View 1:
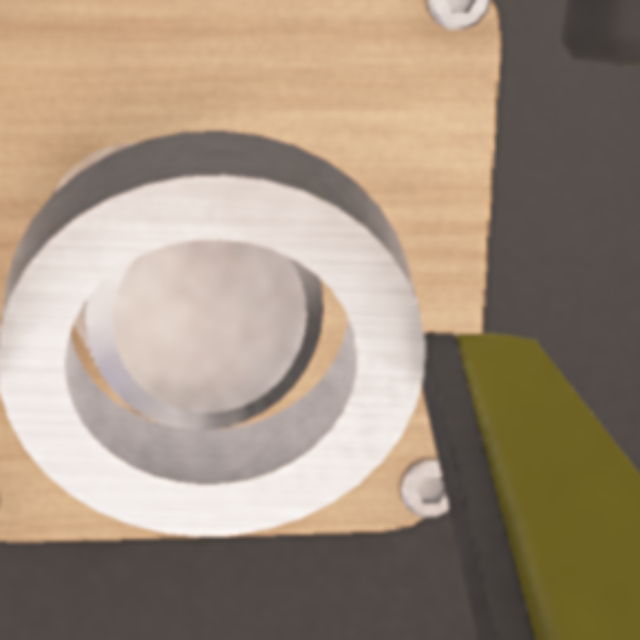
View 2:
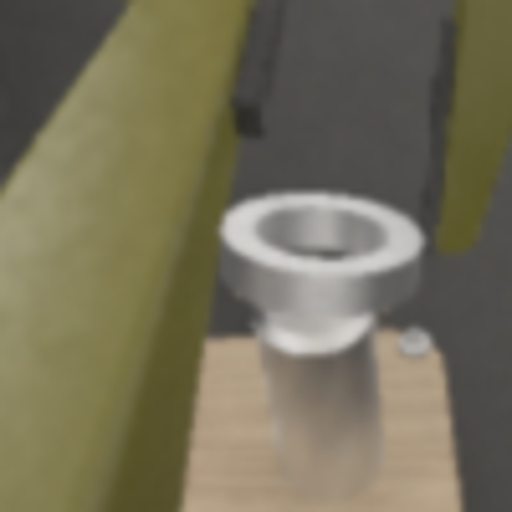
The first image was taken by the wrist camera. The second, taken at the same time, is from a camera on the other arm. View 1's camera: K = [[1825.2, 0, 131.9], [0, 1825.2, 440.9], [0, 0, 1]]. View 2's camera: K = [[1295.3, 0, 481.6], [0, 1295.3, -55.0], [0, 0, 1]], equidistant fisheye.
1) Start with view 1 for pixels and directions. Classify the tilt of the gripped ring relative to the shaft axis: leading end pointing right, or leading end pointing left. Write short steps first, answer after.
Leading end at (207, 315)
10 mm back along its center line: (211, 385)
If it were straight, that would be at (231, 340)
The difference has a component of 17.7 px left
At about 13.37 px/mm, that's 17.7 / 13.37 = 1.3 mm
Its tail end leans asin(1.3 / 10) = 7° that way, so its leading end points right
Answer: right

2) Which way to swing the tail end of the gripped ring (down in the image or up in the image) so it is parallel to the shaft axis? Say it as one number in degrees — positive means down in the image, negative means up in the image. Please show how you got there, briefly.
Leading end at (207, 315)
10 mm back along its center line: (211, 385)
If it were straight, that would be at (231, 340)
The difference has a component of 46.4 px down in the image
At about 13.28 px/mm, that's 46.4 / 13.28 = 3.5 mm
Its tail end leans asin(3.5 / 10) = 20° that way, so its leading end points up in the image
Answer: -20

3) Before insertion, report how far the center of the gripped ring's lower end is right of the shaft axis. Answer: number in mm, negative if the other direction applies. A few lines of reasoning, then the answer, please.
Leading end at (207, 315), shaft at (210, 317)
Gap along the axis ≈ 7.8 mm
Pushed straight on, it lands at (191, 297)
Its miss has a component of 19.3 px left
Scale that way ≈ 11.91 px/mm
Offset = 19.3 / 11.91 = 1.6 mm
Answer: -1.6

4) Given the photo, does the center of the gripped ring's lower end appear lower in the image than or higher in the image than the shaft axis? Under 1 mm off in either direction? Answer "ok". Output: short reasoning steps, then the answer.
Leading end at (207, 315), shaft at (210, 317)
Gap along the axis ≈ 7.8 mm
Pushed straight on, it lands at (191, 297)
Its miss has a component of 20.8 px up in the image
Scale that way ≈ 11.91 px/mm
Offset = 20.8 / 11.91 = 1.7 mm
Answer: higher
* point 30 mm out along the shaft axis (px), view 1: (289, 401)
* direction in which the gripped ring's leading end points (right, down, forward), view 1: [0.00, -0.58, 0.82]
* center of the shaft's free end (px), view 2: (312, 300)
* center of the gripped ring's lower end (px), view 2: (319, 274)
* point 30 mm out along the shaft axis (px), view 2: (298, 165)
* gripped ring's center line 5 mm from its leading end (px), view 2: (320, 246)
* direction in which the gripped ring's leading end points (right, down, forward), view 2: [-0.10, 0.98, 0.17]
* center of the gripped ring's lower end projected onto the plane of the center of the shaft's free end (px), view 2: (322, 307)

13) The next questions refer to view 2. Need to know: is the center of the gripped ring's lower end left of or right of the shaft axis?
right

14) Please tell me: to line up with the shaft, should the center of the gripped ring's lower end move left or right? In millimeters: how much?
left, 1.5 mm
